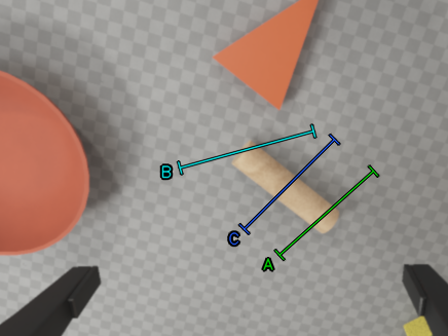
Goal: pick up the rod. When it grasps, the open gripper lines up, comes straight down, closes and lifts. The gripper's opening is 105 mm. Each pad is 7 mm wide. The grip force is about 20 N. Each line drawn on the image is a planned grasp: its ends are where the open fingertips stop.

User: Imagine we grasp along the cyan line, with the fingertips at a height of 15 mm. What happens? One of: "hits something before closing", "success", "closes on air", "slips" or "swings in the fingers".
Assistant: slips
